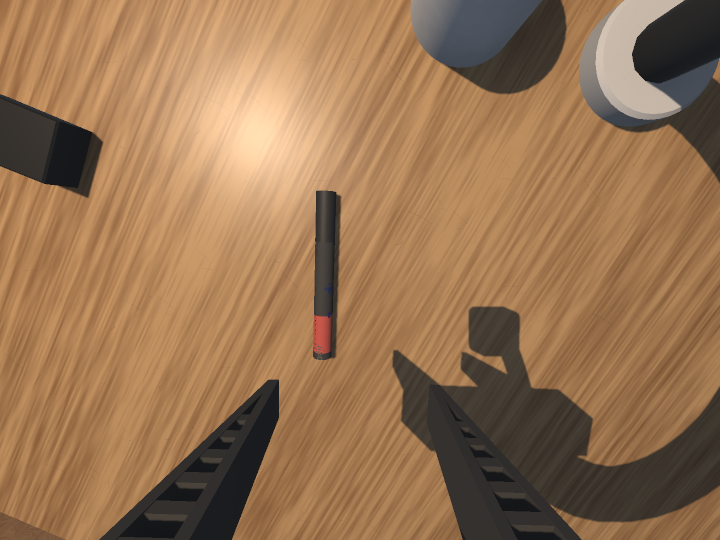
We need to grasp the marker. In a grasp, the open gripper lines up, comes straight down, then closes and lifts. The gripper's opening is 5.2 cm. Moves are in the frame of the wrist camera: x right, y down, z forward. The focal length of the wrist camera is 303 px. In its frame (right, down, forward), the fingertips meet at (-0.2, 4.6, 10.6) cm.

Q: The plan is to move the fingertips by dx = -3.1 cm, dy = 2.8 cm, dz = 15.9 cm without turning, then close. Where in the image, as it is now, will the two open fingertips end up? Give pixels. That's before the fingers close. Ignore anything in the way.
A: (292, 352) and (351, 354)

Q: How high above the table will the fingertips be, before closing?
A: 0.8 cm

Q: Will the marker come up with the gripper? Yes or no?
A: Yes

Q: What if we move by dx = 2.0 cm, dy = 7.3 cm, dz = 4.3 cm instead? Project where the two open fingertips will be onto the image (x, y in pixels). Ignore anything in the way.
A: (343, 509) and (449, 512)

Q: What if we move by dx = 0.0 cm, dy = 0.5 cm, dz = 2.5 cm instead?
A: (294, 386) and (414, 390)

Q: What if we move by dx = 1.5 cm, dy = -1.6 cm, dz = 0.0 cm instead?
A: (322, 352) and (471, 357)

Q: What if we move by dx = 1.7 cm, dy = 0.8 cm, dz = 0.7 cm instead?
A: (330, 413) and (470, 417)

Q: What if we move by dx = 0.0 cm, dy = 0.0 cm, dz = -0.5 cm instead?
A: (273, 404) and (429, 409)

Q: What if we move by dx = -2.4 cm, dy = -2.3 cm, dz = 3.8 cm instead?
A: (249, 316) and (358, 320)

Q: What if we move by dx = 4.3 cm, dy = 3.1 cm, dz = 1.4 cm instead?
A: (398, 461) and (530, 465)

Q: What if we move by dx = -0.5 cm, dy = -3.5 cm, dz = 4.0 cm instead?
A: (291, 289) and (398, 293)
